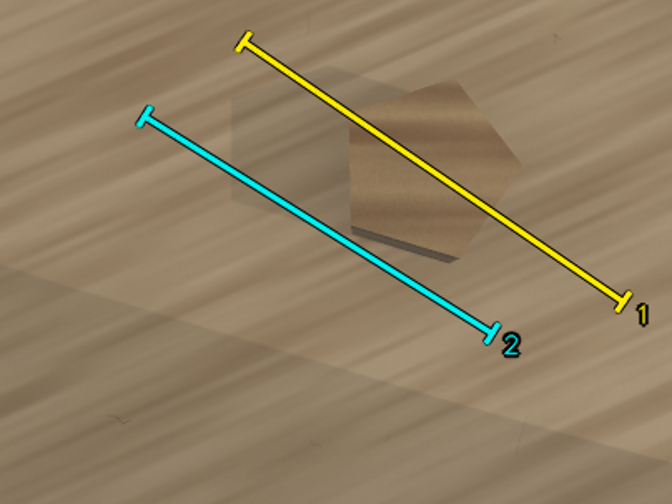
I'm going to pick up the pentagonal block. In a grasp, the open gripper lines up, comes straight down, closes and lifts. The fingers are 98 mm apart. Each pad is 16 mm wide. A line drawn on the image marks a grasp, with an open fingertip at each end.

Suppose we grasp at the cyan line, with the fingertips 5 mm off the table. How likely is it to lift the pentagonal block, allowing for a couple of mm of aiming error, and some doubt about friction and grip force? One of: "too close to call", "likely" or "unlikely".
unlikely
